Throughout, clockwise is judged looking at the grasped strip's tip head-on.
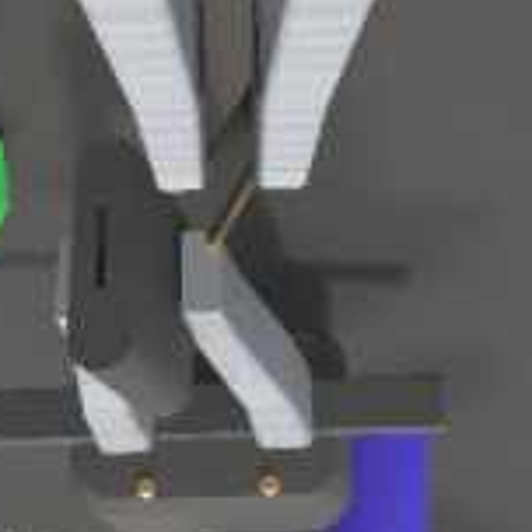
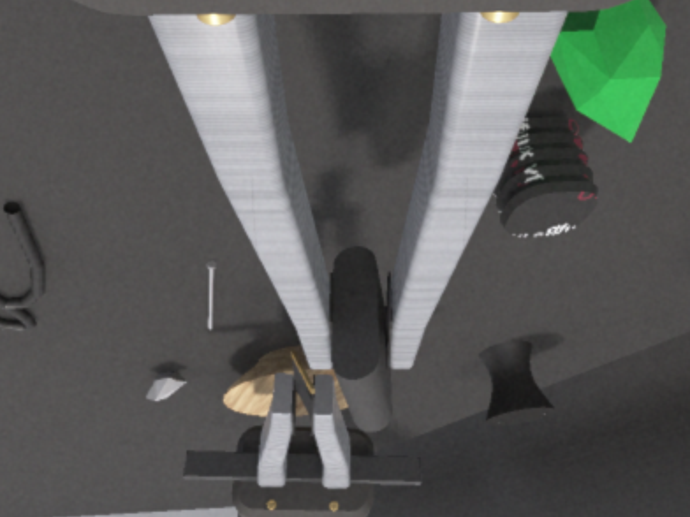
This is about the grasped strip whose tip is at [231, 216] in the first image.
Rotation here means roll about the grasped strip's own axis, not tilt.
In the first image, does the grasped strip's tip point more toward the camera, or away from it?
Away
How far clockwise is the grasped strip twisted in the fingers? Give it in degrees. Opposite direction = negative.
-28
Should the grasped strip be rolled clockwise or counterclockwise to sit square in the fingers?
Clockwise
